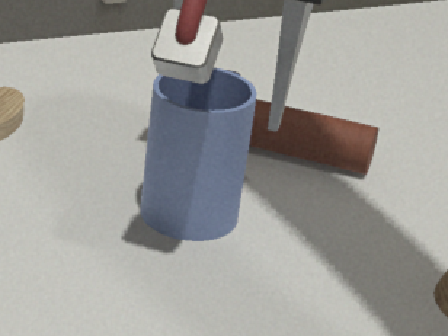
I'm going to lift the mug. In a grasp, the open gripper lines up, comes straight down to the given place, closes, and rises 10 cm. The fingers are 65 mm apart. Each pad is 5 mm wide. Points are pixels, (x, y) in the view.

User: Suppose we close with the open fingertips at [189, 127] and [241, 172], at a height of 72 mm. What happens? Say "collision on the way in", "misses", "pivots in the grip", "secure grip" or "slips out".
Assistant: secure grip
